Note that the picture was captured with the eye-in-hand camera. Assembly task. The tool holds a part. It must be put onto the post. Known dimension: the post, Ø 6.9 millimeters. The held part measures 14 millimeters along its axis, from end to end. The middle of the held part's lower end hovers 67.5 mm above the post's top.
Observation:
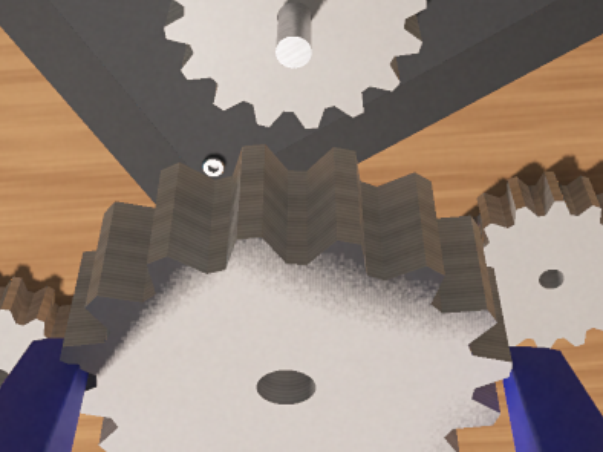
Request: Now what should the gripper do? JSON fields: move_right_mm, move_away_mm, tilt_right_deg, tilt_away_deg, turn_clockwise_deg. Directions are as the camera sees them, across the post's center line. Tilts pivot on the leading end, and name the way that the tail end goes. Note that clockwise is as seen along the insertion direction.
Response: {"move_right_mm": 0.0, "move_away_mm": 1.4, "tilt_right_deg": -1, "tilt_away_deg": -10, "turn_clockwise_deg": 0}
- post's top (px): [293, 52]
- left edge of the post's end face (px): [275, 51]
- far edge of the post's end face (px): [293, 68]
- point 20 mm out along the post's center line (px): [292, 108]
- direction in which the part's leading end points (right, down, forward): [0.00, -0.59, 0.81]
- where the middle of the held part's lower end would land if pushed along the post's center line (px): [293, 46]
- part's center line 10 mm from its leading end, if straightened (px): [285, 349]
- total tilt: 10°
